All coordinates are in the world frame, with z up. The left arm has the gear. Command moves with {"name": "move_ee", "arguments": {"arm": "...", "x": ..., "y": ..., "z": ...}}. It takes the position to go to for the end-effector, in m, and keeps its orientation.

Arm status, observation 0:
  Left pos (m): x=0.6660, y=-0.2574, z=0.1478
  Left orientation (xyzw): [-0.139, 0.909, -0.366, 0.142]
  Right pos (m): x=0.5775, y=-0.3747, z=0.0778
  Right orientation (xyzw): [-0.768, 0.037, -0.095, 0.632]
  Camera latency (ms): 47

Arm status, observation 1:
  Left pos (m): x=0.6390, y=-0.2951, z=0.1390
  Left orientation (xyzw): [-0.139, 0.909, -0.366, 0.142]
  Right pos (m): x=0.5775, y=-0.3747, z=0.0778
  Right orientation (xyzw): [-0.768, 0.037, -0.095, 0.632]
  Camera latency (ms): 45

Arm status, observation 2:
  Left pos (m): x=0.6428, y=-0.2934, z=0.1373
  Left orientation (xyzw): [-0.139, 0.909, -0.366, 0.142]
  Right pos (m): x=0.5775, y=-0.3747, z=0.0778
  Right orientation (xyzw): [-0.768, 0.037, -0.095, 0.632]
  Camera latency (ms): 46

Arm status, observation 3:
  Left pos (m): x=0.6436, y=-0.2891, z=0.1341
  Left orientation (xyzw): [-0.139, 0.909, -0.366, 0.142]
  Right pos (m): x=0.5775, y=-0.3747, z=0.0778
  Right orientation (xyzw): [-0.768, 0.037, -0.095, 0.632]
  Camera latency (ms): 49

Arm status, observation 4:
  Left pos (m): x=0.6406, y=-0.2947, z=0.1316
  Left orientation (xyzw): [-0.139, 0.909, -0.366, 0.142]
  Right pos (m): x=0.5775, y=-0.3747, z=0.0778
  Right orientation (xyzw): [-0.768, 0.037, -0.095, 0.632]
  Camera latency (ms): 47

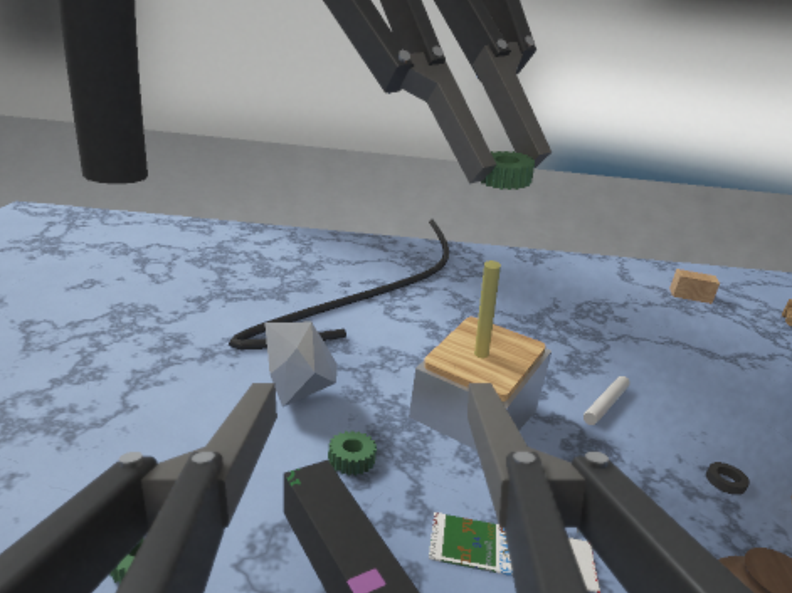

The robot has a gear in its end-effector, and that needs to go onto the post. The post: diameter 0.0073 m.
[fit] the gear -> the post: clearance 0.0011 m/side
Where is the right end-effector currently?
x=0.5775, y=-0.3747, z=0.0778
